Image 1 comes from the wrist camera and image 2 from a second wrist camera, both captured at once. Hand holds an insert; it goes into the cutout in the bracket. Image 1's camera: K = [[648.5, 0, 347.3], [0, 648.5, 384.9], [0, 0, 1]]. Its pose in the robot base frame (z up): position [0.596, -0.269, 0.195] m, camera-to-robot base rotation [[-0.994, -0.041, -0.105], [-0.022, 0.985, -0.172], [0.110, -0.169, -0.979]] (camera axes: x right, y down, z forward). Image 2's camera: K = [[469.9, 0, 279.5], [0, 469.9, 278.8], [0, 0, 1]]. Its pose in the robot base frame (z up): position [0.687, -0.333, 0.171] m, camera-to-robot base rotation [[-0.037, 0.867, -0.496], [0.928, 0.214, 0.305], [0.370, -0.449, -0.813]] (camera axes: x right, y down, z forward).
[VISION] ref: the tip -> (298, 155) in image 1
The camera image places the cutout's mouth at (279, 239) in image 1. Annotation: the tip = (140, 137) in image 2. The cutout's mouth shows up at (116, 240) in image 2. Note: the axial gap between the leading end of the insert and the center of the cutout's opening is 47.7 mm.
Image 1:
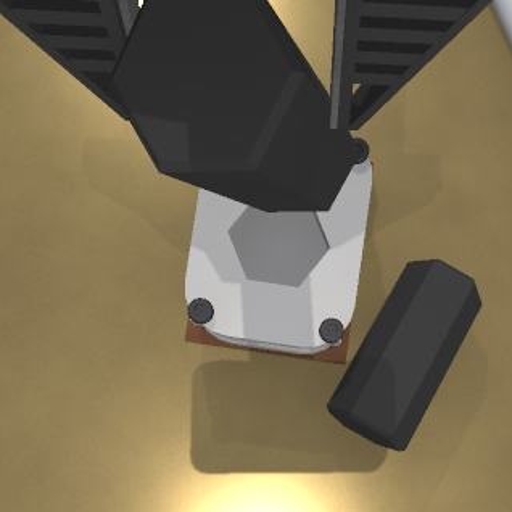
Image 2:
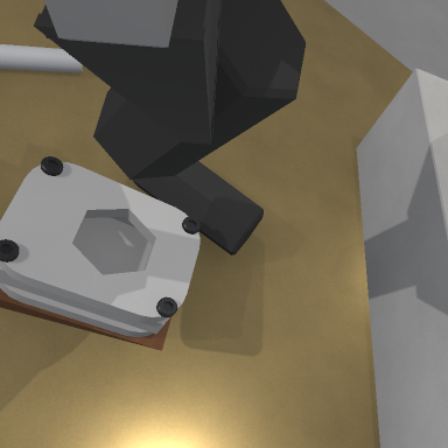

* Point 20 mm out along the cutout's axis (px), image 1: (278, 217)
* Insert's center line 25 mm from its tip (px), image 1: (263, 126)
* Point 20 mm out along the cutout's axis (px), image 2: (129, 210)
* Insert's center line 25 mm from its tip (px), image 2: (185, 98)
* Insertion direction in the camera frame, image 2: [-0.48, 0.41, 0.78]
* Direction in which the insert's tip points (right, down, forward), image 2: [-0.63, 0.12, 0.76]
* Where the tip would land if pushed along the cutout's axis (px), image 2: (105, 226)
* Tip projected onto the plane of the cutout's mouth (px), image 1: (295, 224)
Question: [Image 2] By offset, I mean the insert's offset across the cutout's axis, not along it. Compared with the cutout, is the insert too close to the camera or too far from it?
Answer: Too far
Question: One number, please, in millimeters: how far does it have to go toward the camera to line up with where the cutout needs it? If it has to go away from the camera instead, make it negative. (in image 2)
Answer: +3.6 mm
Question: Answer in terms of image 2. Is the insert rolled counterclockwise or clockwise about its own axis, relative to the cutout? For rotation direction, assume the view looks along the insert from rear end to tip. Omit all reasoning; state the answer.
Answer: Counterclockwise
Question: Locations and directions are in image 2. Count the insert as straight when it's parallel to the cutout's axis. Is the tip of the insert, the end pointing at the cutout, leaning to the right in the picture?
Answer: No
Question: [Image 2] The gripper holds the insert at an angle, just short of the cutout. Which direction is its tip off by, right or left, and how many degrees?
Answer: Left, 14 degrees
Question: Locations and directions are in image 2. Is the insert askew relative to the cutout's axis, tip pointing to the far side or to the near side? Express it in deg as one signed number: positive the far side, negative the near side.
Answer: 13
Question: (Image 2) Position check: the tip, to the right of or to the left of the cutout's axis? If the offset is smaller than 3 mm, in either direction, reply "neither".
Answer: Left
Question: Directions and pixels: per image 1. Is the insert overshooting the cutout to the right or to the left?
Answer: right
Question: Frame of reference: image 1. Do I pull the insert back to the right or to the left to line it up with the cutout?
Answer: left
